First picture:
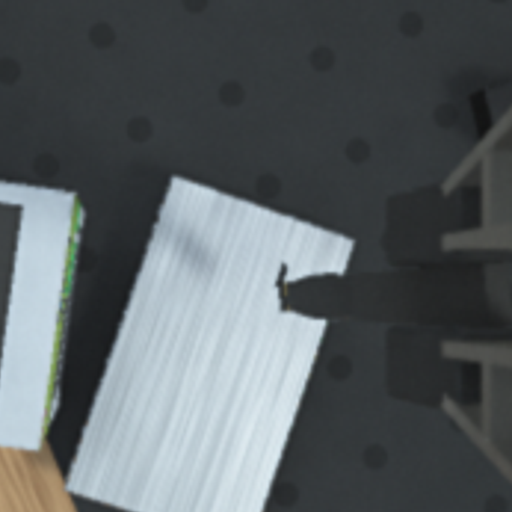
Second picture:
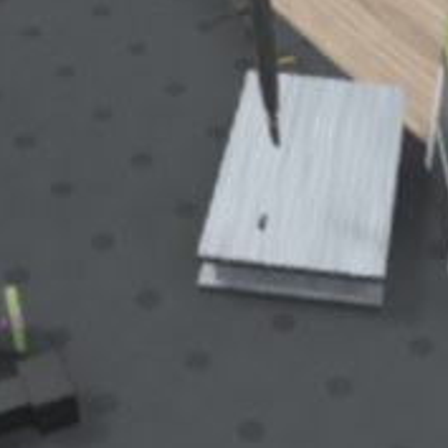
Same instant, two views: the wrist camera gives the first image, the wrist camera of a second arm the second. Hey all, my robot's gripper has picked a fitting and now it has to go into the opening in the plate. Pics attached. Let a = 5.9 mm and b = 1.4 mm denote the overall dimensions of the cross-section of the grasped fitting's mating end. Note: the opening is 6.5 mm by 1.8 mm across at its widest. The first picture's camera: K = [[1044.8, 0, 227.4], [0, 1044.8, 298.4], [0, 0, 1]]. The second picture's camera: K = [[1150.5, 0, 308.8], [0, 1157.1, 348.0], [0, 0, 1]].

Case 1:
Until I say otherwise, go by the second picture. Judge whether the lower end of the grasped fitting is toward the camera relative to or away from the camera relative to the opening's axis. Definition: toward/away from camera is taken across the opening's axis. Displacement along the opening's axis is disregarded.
Away
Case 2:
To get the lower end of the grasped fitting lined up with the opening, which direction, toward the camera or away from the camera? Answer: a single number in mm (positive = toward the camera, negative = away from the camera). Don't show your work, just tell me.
5
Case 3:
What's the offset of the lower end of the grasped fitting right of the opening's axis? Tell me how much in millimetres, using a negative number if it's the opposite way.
2
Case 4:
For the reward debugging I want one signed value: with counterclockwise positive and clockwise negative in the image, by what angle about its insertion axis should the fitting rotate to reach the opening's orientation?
-23°
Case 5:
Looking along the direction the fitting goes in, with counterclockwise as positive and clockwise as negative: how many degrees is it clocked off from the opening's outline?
23°
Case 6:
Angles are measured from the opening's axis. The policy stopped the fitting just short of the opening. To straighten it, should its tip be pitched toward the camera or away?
Its tip should be pitched toward the camera.
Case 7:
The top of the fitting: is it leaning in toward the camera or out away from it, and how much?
In toward the camera, 3 degrees
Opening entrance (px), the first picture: (281, 275)
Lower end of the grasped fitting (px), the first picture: (281, 297)
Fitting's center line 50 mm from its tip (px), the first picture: (368, 296)
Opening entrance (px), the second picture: (262, 222)
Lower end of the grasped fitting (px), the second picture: (274, 141)
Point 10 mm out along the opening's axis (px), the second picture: (262, 188)
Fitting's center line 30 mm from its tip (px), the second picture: (262, 25)
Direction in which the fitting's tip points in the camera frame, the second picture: [0.06, 0.63, 0.77]
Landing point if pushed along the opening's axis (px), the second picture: (273, 208)
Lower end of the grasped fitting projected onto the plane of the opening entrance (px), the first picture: (267, 294)
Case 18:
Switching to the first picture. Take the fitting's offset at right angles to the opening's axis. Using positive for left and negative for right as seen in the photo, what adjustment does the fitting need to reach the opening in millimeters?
-3 mm
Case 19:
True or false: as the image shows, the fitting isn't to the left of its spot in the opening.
False
